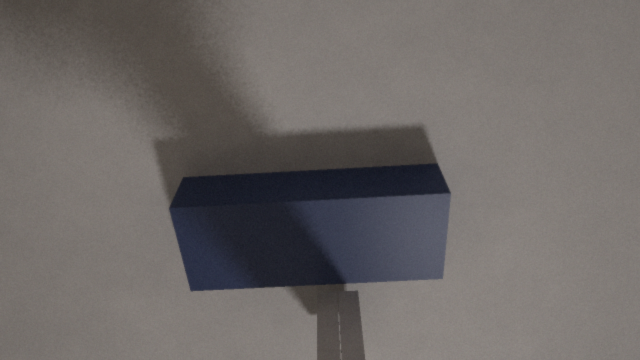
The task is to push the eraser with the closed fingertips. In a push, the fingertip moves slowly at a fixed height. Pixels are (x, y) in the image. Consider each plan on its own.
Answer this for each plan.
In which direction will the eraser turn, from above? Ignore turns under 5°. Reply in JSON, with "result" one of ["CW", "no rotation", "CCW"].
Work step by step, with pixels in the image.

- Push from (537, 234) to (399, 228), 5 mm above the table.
Center of mass: (312, 227)
The line of the push goes through the center of mass.
That leaves almost no lever to turn it.
Answer: {"result": "no rotation"}

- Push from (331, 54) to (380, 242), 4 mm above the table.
Center of mass: (312, 227)
Looking along the push, its line passes 13 mm left of the center of mass.
Pushing on the left turns it clockwise.
Answer: {"result": "CW"}

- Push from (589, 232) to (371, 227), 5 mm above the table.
Center of mass: (312, 227)
The line of the push goes through the center of mass.
That leaves almost no lever to turn it.
Answer: {"result": "no rotation"}

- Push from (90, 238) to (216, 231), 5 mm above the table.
Center of mass: (312, 227)
The line of the push goes through the center of mass.
That leaves almost no lever to turn it.
Answer: {"result": "no rotation"}

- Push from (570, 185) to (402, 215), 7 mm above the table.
Center of mass: (312, 227)
The line of the push goes through the center of mass.
That leaves almost no lever to turn it.
Answer: {"result": "no rotation"}

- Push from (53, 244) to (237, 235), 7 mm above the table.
Center of mass: (312, 227)
The line of the push goes through the center of mass.
That leaves almost no lever to turn it.
Answer: {"result": "no rotation"}
